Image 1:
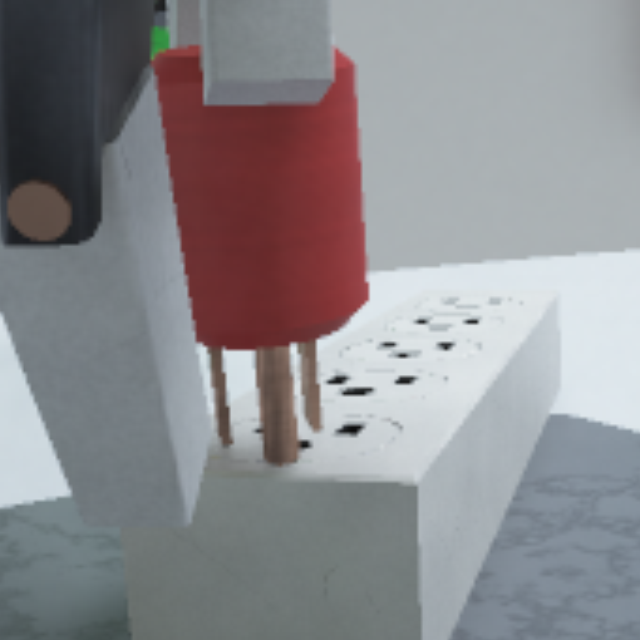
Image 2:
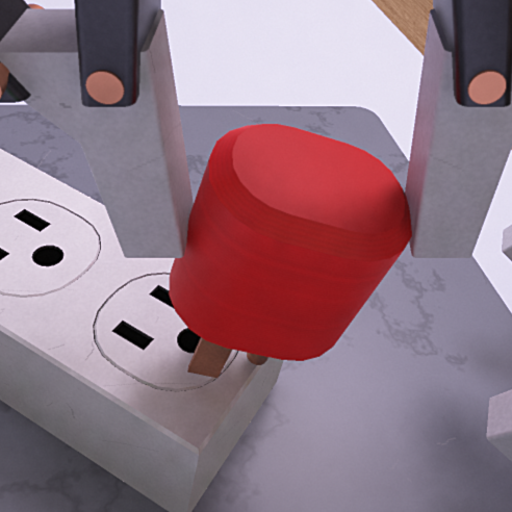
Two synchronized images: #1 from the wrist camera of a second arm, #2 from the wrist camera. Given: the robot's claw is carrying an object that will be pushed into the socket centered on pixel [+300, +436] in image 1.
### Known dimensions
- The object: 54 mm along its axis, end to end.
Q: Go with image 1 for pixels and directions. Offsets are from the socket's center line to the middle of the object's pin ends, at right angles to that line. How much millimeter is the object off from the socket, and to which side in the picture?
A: 3.7 mm to the left
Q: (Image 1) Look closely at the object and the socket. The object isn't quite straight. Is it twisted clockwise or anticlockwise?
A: anticlockwise
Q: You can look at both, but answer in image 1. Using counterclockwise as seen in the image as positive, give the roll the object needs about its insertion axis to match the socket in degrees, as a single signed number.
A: -27
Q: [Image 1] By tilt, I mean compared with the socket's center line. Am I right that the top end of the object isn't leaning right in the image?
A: Yes
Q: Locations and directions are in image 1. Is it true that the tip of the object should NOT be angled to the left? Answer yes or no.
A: no
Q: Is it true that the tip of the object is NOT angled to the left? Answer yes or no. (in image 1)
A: yes
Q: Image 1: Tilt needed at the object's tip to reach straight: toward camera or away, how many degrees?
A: Toward, 9°
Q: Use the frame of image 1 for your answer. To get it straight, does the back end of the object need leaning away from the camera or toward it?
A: Away from the camera
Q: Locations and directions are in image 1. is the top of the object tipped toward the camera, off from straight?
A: yes
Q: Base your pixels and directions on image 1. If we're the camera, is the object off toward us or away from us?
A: toward us
